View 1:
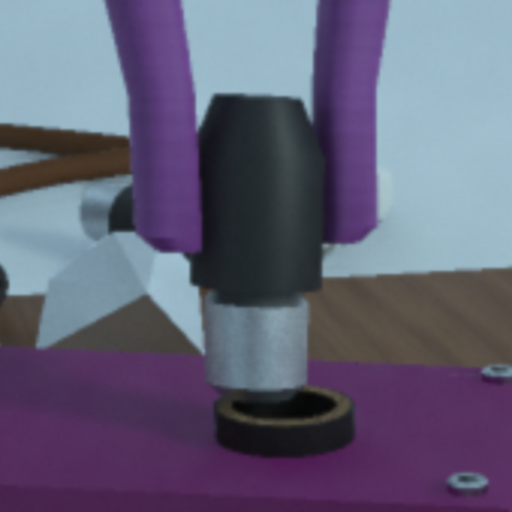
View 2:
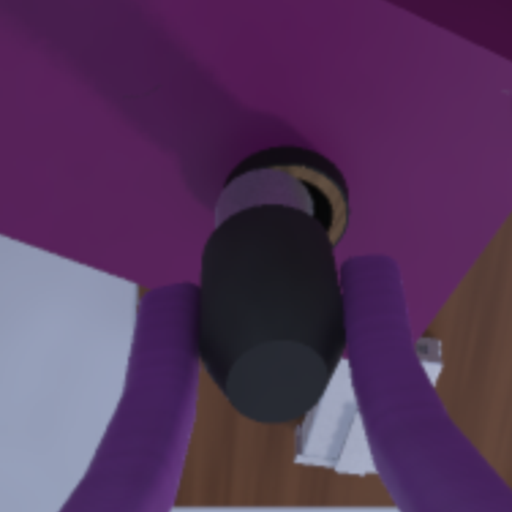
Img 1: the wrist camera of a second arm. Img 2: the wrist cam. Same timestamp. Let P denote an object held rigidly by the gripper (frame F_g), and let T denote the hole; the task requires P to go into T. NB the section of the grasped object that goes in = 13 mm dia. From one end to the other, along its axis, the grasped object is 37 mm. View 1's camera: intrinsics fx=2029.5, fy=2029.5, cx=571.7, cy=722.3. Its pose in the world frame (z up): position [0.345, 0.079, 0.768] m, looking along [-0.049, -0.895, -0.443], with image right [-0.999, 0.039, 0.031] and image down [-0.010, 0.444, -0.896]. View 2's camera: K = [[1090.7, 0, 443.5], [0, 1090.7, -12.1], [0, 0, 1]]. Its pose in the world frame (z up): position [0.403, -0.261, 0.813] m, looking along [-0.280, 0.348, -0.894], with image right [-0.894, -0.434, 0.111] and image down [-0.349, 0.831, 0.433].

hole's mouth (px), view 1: (284, 404)
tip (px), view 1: (255, 395)
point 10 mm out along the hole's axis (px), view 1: (281, 327)
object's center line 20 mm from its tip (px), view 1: (256, 236)
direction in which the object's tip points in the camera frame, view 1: [-0.06, 0.94, 0.32]
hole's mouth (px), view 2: (285, 216)
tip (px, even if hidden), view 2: (263, 204)
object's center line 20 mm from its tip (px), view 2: (270, 289)
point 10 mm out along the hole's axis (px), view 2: (283, 263)
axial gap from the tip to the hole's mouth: 1 mm
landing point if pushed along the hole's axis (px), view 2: (263, 201)
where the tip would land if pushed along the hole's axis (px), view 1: (255, 401)
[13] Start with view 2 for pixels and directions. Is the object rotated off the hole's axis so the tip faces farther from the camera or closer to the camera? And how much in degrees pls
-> 6° farther
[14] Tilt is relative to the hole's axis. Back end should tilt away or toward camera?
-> away
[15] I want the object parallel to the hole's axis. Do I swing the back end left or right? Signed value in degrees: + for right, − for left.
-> -4
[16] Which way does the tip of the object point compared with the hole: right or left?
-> Left
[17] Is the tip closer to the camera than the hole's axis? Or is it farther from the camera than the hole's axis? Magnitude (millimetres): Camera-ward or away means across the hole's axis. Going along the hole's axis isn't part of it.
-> 3 mm closer
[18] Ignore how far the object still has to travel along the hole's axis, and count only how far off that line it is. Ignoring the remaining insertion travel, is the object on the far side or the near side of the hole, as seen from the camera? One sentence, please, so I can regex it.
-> It is on the near side.
